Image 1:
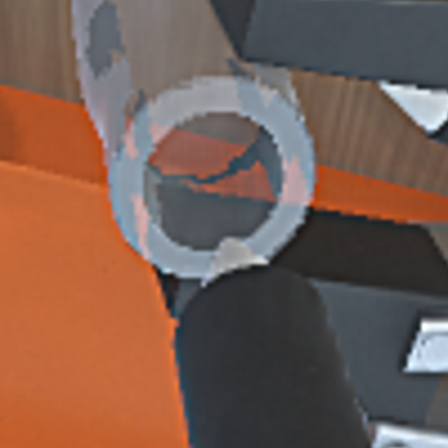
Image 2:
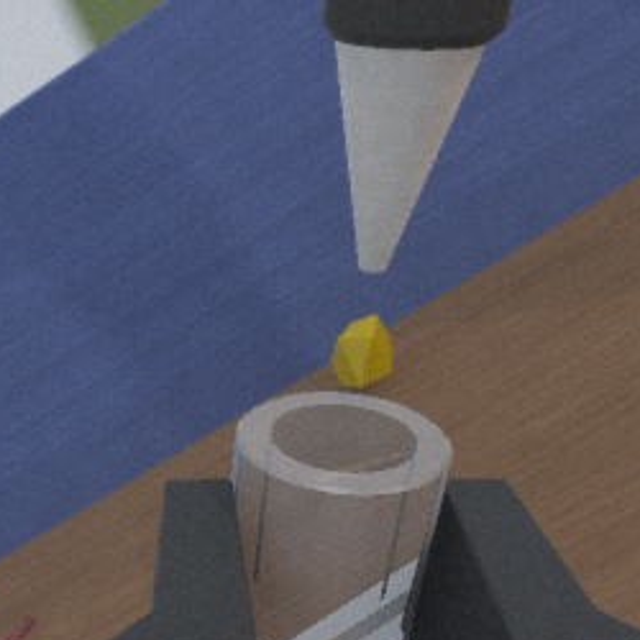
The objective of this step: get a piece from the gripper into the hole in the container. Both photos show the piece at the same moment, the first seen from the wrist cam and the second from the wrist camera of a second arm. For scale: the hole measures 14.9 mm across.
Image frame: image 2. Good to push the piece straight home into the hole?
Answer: Yes. It's lined up and straight, so slide it straight in.
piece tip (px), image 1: (229, 249)
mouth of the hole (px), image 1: (212, 182)
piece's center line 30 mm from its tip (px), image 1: (266, 400)
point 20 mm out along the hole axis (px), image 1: (232, 264)
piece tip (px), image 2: (372, 268)
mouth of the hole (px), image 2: (342, 436)
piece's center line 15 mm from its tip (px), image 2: (403, 81)
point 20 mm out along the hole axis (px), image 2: (375, 233)
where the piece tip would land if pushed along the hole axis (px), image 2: (344, 436)
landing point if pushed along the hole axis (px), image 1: (213, 180)
